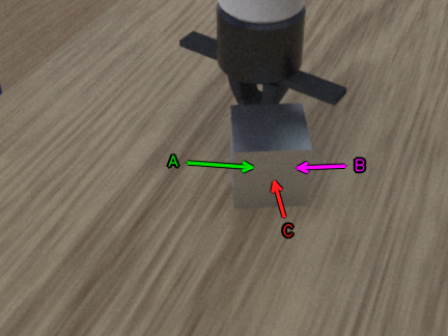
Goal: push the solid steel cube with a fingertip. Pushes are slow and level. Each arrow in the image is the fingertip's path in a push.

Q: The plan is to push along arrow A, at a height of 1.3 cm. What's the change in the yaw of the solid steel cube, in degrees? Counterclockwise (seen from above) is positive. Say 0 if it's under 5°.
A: 0
